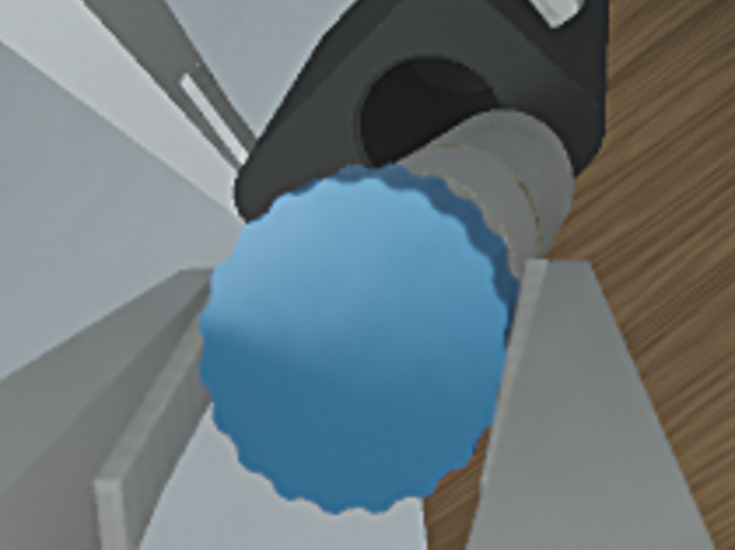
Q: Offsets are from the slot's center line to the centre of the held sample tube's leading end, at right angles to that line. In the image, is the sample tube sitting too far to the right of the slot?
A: Yes
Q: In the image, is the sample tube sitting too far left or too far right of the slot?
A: Right
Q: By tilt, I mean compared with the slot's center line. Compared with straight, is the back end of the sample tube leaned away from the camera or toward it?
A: Toward the camera
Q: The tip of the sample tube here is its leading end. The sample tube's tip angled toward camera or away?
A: away
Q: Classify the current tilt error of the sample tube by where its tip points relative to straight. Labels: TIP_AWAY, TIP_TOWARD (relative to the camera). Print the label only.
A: TIP_AWAY
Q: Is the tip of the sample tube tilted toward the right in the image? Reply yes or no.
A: yes
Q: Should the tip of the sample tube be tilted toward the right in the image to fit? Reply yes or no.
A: no
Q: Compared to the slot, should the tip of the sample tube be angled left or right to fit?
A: Left.
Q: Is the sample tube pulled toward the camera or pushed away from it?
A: pushed
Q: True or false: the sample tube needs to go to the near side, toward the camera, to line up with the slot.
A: True
